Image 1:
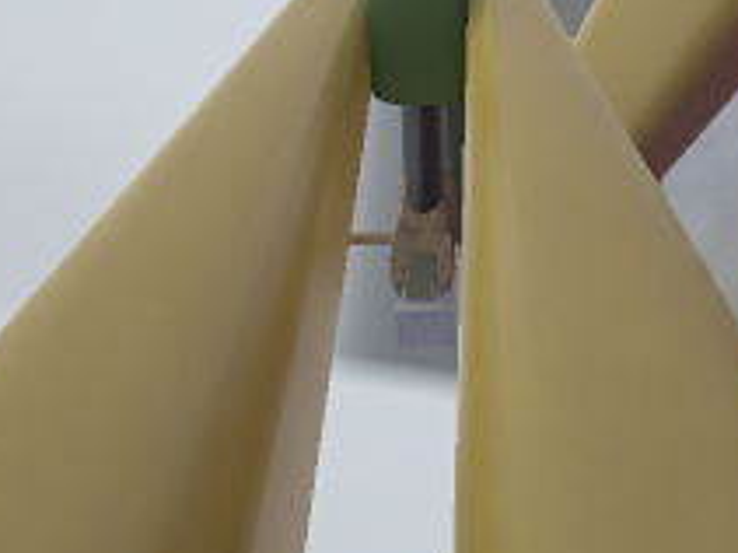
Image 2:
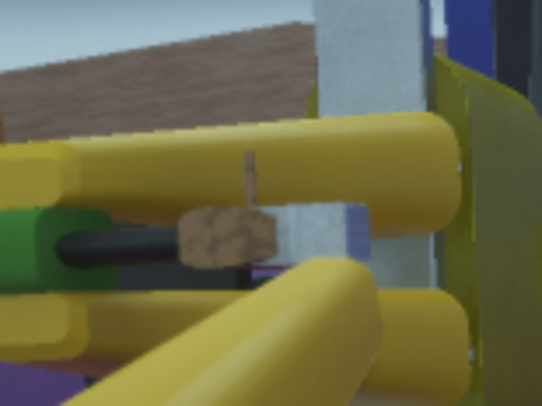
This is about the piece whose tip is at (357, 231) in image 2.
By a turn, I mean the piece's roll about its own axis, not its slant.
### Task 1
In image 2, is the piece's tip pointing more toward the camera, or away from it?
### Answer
Toward
